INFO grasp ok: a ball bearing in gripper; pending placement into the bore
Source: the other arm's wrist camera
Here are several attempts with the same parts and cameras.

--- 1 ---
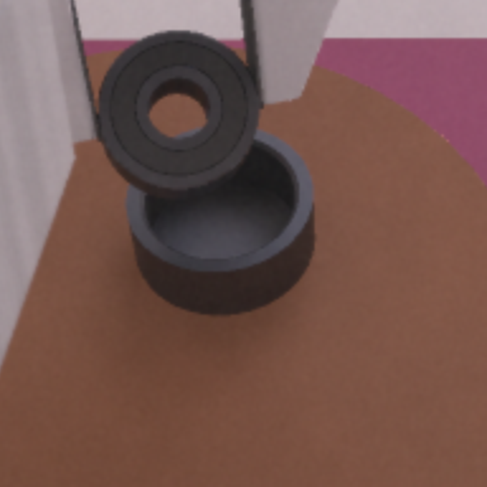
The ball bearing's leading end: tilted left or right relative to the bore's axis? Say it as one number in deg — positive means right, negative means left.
-4
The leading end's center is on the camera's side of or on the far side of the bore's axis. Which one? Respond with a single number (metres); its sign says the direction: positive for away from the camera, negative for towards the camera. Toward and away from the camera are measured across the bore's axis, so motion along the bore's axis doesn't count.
0.003
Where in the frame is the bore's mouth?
(219, 194)
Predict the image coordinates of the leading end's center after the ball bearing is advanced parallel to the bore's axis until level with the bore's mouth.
(186, 187)
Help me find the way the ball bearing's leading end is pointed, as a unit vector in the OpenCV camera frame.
[-0.10, 0.26, 0.96]

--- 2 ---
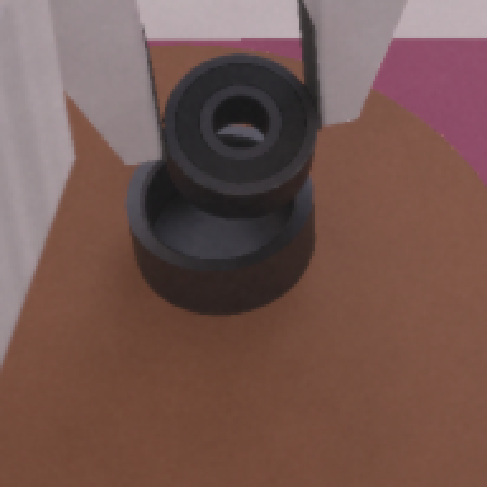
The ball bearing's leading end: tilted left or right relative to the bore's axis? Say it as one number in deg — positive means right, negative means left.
-3
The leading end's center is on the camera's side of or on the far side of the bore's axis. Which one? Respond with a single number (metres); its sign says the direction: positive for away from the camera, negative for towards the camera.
0.004
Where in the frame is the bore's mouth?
(219, 194)
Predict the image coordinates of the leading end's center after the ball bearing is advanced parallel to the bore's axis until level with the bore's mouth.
(241, 173)
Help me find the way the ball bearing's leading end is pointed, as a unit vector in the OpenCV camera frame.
[-0.04, 0.47, 0.88]

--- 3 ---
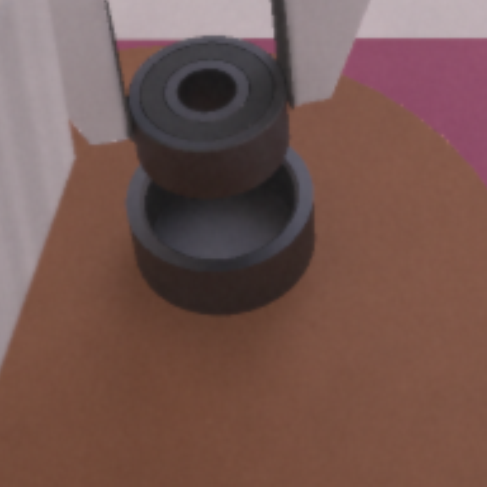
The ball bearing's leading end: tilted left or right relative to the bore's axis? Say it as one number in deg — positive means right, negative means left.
0
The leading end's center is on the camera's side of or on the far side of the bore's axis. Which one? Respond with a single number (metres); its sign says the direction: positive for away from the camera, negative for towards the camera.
0.000
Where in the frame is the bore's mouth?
(219, 194)
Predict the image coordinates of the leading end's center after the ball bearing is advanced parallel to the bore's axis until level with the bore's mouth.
(219, 194)
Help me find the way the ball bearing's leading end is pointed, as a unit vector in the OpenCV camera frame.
[0.05, 0.72, 0.70]

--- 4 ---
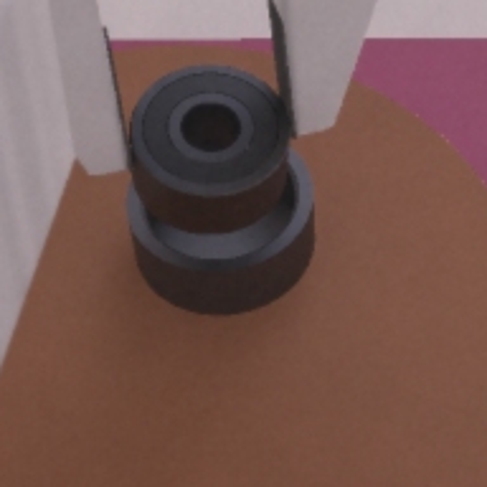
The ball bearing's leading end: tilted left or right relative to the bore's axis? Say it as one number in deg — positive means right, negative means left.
-5
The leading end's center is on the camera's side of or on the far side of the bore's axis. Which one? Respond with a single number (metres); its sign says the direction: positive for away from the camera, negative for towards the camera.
-0.004
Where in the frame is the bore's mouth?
(219, 194)
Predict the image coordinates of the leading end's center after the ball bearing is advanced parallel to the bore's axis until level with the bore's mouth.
(215, 214)
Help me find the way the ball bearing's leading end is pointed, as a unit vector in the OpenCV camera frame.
[-0.06, 0.63, 0.77]

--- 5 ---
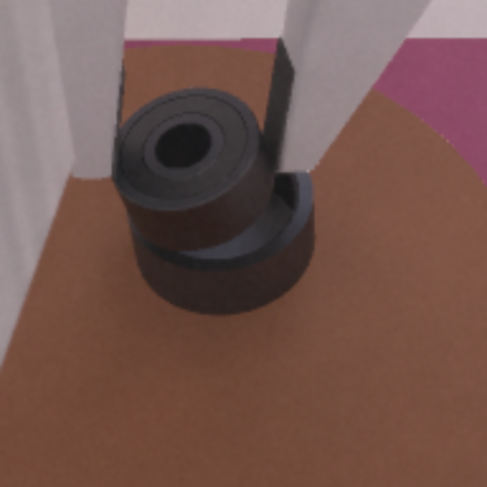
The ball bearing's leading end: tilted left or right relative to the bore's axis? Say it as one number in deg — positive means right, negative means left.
9
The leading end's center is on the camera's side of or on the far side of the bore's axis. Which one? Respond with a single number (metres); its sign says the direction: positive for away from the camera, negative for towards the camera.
-0.002
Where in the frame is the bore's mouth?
(219, 194)
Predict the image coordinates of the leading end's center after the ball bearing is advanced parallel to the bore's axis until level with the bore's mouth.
(202, 204)
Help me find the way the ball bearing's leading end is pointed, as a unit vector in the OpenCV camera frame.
[0.20, 0.68, 0.71]

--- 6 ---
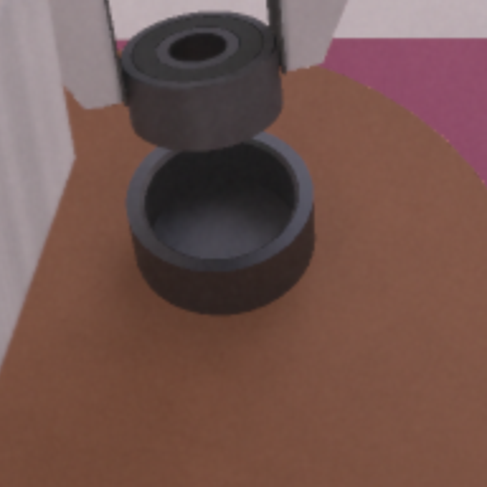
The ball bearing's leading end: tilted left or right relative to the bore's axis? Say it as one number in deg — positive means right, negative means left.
1
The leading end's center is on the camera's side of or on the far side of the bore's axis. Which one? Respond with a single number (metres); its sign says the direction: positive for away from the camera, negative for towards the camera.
0.004
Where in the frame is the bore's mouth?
(219, 194)
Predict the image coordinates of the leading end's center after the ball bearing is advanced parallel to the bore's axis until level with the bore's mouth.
(215, 178)
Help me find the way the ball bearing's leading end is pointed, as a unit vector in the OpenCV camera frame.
[0.10, 0.87, 0.48]

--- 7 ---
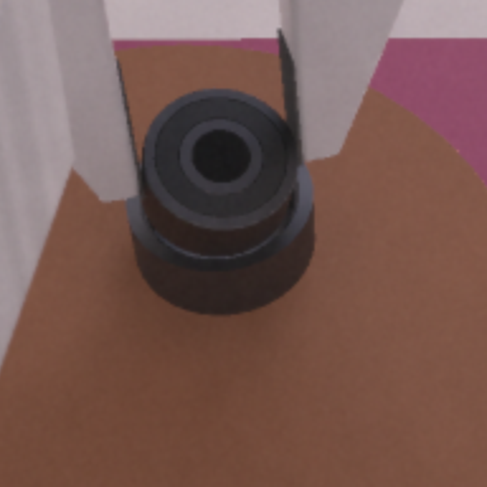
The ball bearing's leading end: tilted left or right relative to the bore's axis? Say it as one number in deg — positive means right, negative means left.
-8
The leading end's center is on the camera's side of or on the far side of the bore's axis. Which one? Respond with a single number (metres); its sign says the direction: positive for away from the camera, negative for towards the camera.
-0.002
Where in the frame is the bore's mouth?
(219, 194)
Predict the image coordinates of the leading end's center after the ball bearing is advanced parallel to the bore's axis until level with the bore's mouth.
(217, 204)
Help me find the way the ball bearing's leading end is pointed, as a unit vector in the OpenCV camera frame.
[-0.13, 0.52, 0.84]

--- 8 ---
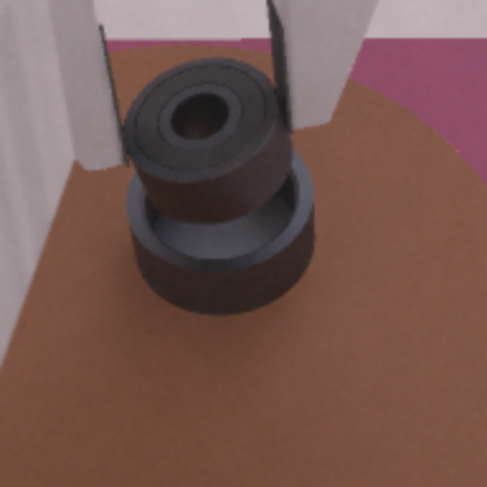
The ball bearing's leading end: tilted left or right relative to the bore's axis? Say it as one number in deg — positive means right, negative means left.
9
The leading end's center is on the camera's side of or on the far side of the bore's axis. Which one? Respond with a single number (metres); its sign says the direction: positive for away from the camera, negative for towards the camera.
-0.003
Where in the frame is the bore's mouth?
(219, 194)
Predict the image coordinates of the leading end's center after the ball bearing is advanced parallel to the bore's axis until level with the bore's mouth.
(222, 208)
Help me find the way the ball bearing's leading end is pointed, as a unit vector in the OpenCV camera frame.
[0.20, 0.67, 0.71]
